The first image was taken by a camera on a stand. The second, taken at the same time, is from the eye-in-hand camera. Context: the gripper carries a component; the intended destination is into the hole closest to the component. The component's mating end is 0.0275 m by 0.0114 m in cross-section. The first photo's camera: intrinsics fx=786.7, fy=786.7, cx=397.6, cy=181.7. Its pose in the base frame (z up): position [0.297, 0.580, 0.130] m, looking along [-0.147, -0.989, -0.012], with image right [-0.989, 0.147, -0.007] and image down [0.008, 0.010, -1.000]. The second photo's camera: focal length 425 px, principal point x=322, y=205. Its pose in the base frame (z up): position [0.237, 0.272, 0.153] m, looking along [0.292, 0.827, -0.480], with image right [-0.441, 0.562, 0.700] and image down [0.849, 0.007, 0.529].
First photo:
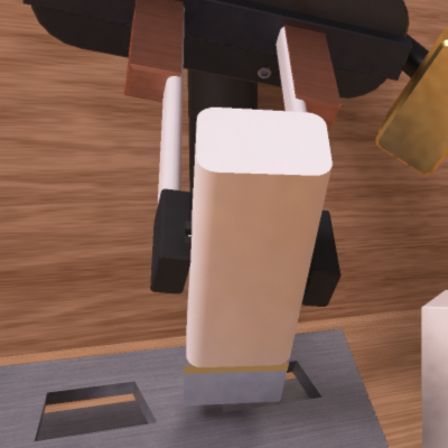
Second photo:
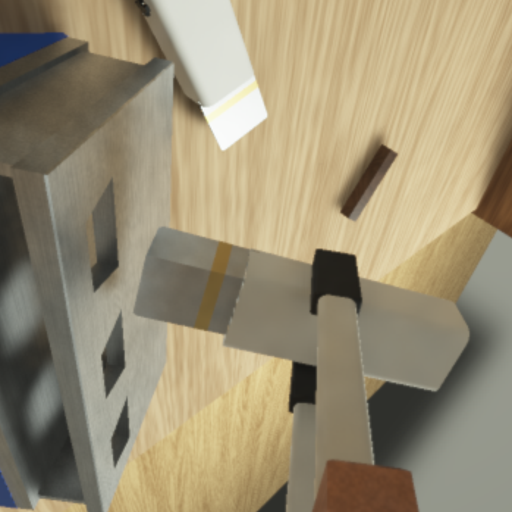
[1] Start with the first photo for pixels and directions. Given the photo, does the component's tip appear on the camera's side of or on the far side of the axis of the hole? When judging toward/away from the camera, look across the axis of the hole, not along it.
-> Camera's side

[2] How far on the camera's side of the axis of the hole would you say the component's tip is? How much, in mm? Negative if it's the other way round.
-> 11.1

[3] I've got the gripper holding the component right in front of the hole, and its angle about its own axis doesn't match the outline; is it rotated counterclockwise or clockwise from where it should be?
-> It's rotated 11° clockwise from where it should be.

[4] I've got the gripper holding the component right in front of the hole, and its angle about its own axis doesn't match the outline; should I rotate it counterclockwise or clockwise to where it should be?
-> Rotate it 11° counterclockwise.

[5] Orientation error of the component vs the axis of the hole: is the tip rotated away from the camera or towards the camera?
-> Away

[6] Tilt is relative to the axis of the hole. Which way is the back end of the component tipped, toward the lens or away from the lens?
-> Toward the lens

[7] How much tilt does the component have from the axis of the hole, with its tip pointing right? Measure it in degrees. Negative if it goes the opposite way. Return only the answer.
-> 5
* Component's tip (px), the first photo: x=231, y=386
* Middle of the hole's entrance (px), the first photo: x=267, y=384
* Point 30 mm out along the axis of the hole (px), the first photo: x=290, y=323
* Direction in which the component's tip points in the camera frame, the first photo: [-0.21, 0.69, 0.69]
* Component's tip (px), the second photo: x=144, y=274
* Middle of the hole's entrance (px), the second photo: x=103, y=241
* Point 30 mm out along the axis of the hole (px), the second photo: x=218, y=263
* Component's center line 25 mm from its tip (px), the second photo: x=229, y=294
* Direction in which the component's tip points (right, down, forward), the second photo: [-0.94, -0.28, -0.21]
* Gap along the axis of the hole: 8.7 mm
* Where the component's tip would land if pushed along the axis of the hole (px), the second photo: x=114, y=268
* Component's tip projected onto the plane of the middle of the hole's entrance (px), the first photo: x=226, y=403

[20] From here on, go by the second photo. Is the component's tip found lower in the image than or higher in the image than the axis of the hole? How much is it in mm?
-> 6.6 mm lower

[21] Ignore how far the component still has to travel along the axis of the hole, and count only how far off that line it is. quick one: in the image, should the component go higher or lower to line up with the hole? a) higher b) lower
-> a
